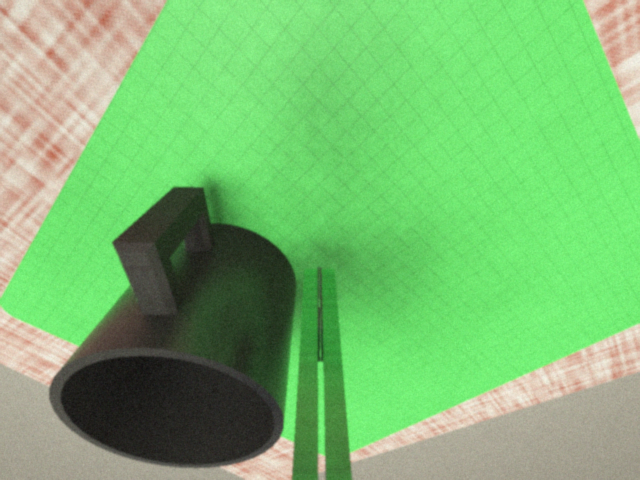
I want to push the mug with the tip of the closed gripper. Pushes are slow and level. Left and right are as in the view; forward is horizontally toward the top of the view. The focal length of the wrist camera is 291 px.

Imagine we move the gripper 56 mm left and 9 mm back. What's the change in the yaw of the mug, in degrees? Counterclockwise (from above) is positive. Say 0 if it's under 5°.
27

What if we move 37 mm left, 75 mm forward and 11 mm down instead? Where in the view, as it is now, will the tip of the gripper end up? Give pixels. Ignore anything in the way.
[191, 62]

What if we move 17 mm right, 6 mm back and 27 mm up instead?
[371, 352]

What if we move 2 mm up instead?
[319, 287]

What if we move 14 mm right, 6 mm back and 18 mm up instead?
[360, 329]
